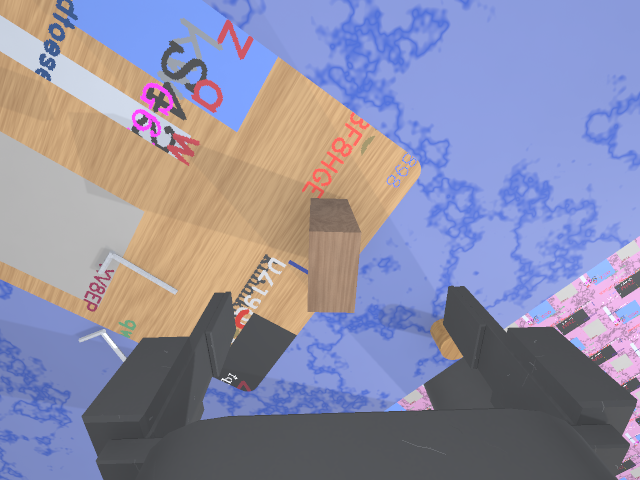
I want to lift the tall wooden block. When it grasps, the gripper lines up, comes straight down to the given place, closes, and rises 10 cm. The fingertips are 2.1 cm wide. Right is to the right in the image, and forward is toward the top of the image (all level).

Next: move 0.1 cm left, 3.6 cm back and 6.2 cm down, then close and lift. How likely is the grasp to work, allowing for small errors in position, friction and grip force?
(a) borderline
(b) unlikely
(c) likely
a

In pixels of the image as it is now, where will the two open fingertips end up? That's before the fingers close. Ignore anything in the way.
[258, 304] and [400, 300]

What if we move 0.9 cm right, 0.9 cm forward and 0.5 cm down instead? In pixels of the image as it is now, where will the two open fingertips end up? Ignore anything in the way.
[254, 287] and [463, 282]

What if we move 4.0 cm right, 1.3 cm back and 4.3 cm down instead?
[319, 287] and [479, 283]

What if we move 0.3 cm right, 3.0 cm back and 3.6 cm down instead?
[257, 318] and [419, 313]

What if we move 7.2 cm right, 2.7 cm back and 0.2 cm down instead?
[384, 352] and [577, 347]
